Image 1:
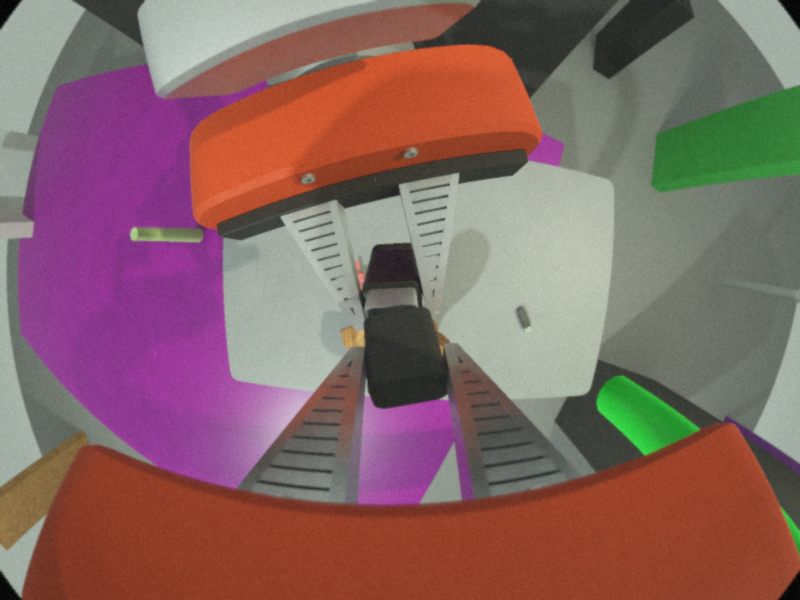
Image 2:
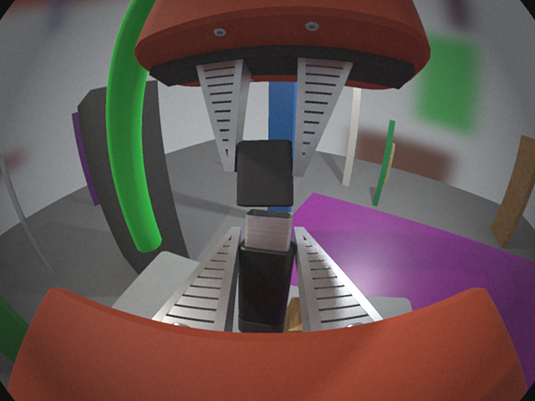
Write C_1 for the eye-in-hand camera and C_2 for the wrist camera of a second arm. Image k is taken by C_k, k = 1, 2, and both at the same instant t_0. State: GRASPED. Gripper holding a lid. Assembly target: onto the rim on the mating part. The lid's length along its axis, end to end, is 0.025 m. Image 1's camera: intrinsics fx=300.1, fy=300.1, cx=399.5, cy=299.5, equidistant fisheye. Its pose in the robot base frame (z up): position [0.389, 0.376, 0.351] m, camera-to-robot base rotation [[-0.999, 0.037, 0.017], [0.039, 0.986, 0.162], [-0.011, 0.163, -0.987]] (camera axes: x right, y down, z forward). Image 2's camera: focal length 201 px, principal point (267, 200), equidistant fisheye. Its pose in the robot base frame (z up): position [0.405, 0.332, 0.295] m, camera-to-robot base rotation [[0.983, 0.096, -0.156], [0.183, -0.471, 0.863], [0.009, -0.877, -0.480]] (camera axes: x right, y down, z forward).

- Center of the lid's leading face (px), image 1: (398, 326)
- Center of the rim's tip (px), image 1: (391, 320)
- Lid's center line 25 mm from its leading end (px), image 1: (409, 391)
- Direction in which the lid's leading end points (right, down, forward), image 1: [-0.12, -0.66, 0.74]
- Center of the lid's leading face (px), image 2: (265, 206)
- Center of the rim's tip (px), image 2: (270, 213)
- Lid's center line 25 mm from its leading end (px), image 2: (265, 147)
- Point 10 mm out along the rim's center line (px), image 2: (272, 189)
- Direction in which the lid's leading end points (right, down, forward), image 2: [0.00, 1.00, -0.08]
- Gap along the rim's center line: 2.7 mm
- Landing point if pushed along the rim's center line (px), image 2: (265, 212)
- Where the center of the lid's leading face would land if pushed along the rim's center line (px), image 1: (398, 322)
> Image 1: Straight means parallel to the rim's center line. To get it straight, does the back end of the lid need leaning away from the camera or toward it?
Toward the camera
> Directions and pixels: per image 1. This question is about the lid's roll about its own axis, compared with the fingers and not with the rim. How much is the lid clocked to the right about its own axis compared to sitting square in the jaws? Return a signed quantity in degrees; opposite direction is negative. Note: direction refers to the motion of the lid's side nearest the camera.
-6
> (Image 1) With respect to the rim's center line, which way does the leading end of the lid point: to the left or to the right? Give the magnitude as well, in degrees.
Left, 7°
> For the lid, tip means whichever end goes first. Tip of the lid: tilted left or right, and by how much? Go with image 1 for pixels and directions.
Left by 7°
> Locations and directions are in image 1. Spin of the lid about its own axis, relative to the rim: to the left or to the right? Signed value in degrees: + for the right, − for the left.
-5
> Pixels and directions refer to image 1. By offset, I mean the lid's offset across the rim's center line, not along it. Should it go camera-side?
Yes.
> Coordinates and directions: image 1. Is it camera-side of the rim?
No.
